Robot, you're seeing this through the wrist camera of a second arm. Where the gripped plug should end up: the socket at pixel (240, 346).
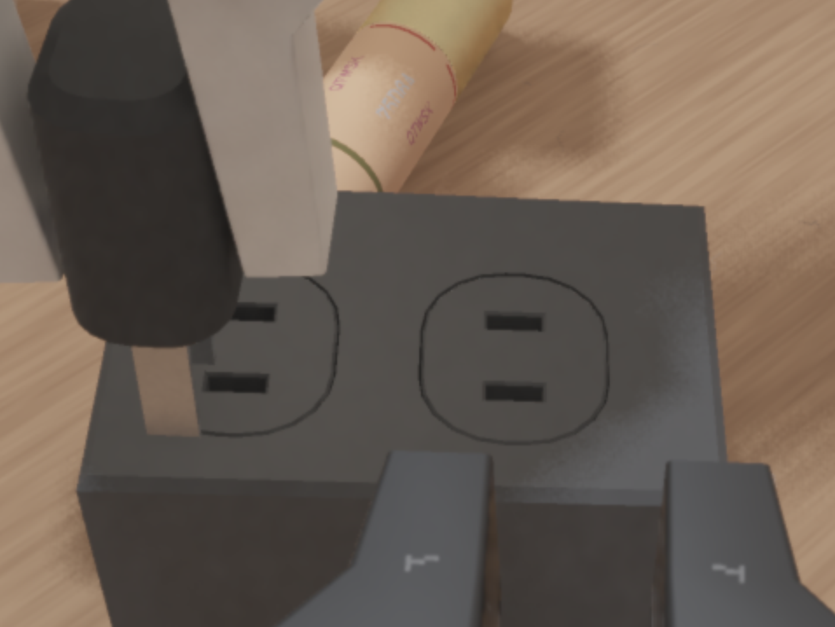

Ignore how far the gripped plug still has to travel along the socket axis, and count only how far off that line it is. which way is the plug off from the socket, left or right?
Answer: left
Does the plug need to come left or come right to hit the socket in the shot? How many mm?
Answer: Right, 8.1 mm
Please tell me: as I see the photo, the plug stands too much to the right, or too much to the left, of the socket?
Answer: Too much to the left
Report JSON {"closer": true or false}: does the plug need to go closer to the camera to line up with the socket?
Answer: {"closer": false}
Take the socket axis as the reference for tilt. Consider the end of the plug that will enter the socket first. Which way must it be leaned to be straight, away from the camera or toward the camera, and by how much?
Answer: Away from the camera, 2.9°
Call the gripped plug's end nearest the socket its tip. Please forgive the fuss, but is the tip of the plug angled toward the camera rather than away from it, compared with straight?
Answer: Yes
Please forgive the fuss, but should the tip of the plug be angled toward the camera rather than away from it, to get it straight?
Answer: No
